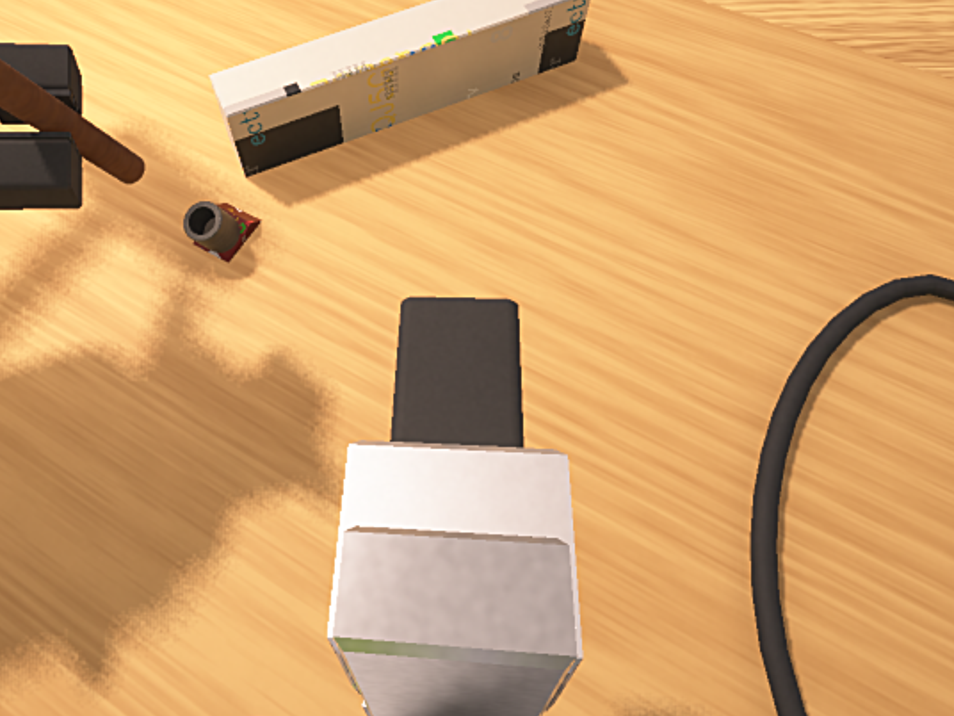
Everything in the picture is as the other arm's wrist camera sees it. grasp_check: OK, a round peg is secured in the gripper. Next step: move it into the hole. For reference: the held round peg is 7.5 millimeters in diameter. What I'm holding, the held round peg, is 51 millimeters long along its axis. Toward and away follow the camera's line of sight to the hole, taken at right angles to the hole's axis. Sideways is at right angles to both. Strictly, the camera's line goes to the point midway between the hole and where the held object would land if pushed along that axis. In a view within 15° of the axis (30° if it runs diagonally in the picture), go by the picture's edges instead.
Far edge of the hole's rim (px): (191,213)
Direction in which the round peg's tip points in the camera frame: [0.25, 0.21, 0.94]

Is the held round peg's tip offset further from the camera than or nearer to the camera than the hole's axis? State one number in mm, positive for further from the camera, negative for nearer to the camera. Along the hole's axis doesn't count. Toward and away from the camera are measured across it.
-1.5

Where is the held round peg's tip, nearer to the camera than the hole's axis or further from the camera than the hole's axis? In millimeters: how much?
Nearer, 1.5 mm

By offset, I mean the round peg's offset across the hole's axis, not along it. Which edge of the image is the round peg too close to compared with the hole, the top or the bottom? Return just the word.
top

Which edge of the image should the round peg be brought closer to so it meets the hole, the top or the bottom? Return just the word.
bottom
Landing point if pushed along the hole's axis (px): (207,220)
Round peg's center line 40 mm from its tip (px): (21,97)
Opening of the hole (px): (201,220)
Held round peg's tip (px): (132,170)

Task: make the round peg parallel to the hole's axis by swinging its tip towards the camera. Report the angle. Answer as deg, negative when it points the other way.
-1
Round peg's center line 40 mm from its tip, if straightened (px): (23,98)
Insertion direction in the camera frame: [0.24, 0.21, 0.95]
